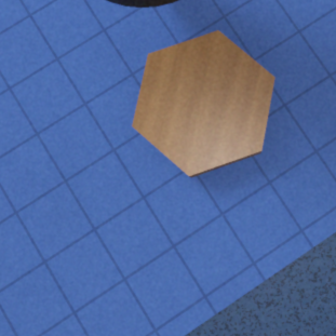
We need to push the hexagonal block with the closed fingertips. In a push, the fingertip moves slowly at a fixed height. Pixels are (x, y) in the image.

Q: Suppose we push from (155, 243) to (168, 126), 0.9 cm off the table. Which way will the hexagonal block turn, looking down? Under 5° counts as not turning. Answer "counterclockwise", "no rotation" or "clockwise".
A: clockwise
